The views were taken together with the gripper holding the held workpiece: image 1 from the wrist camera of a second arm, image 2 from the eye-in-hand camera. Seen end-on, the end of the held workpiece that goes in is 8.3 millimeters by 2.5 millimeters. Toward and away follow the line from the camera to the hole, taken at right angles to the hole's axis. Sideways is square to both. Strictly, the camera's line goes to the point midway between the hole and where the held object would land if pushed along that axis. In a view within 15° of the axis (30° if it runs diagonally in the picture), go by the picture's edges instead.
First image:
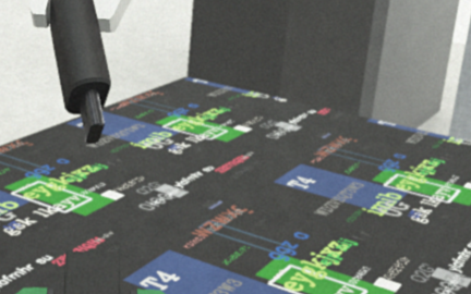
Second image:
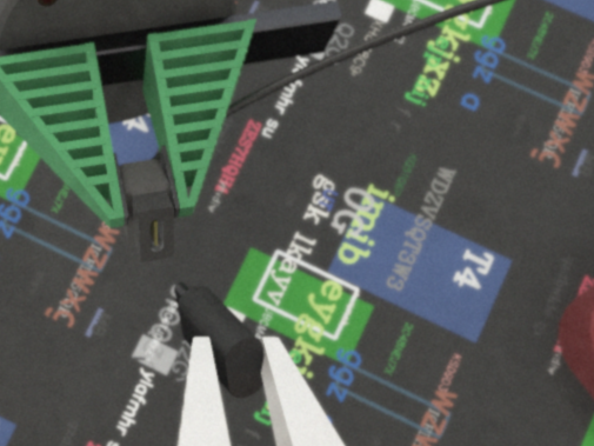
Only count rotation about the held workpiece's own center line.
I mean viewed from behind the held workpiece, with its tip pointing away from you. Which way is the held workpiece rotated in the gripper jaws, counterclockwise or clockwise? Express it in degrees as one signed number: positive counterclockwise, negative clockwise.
14
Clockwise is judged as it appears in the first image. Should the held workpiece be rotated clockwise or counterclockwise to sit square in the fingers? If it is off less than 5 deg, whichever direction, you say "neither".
counterclockwise
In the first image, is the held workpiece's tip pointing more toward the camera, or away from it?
toward
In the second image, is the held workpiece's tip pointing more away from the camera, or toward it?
away
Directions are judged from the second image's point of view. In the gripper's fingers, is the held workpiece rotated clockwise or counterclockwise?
counterclockwise
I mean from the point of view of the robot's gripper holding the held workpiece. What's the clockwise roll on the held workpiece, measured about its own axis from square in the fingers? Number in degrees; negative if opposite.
-14
